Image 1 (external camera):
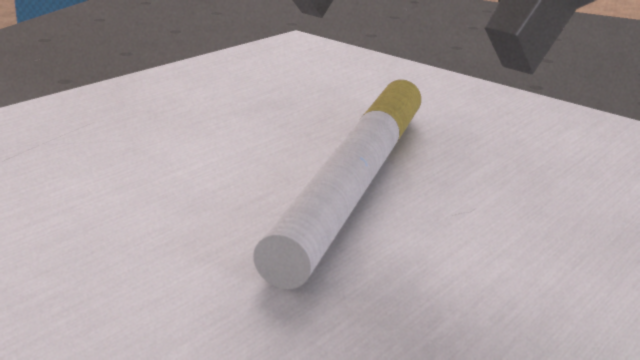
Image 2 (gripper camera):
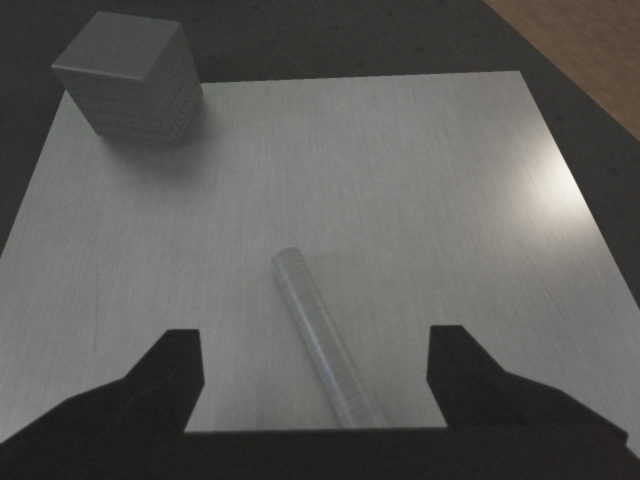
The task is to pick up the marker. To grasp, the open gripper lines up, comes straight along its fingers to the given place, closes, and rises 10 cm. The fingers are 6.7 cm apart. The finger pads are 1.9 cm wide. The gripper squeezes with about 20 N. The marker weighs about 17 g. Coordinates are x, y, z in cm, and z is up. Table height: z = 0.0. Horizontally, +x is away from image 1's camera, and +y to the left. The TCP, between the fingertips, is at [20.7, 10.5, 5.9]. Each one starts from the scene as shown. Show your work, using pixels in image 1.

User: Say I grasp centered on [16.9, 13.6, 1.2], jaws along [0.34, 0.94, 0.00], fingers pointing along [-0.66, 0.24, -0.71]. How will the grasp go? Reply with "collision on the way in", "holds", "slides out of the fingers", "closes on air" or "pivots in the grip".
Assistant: Open fingertips: [172, 198] and [398, 248]
Their height above the table: 1.2 cm
Way in: clear.
The fingers overlap it by 1.6 cm from their tips.
Width at the pads: 1.5 cm
Once gripped, the pads press on it head-on.
Weight: about 17 g
Center of mass: [355, 161]
The pads can hold that.
Answer: holds

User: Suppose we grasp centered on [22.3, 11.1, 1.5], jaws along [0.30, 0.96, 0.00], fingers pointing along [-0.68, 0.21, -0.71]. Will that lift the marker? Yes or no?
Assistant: Open fingertips: [266, 125] and [460, 156]
Their height above the table: 1.5 cm
Way in: clear.
The fingers overlap it by 1.1 cm from their tips.
Width at the pads: 1.5 cm
Once gripped, the pads press on it about 5° from head-on.
Weight: about 17 g
Center of mass: [355, 161]
The pads can hold that.
Answer: Yes
